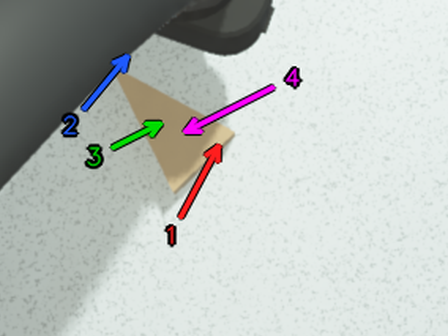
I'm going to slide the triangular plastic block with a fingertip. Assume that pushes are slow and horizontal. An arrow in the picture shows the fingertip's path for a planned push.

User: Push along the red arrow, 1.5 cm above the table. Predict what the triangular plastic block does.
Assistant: It slides, and turns counterclockwise by about 10° (seen from above).
